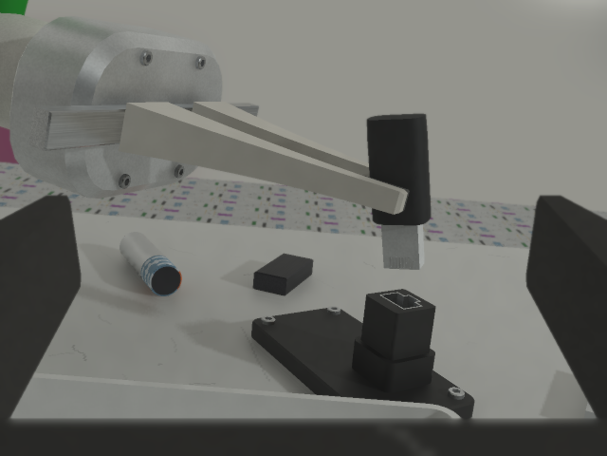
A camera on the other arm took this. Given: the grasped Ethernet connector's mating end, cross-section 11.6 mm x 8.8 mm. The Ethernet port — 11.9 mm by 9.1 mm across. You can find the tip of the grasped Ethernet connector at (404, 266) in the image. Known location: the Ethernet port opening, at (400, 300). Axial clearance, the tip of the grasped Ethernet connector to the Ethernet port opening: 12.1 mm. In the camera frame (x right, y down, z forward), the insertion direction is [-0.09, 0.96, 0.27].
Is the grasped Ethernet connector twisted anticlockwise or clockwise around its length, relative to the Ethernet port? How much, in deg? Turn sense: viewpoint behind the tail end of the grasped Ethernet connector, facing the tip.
37 degrees anticlockwise
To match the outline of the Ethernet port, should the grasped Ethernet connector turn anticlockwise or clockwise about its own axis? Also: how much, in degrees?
37 degrees clockwise
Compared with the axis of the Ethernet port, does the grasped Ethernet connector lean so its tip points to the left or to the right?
Right
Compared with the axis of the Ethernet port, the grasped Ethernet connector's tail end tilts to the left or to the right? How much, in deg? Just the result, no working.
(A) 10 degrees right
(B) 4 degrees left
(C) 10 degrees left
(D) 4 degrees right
C
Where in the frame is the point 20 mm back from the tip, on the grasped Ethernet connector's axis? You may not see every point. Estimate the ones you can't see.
(401, 205)
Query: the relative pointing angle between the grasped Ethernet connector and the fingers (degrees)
73
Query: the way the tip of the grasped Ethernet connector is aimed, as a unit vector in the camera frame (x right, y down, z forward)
[0.09, 0.96, 0.26]
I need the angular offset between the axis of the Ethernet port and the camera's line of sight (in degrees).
69
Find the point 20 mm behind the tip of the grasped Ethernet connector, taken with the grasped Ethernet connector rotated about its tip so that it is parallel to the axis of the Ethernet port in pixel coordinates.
(412, 205)
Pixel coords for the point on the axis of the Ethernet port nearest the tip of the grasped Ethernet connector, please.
(405, 265)
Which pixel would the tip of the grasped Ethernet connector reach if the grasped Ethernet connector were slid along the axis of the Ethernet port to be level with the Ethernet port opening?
(399, 301)
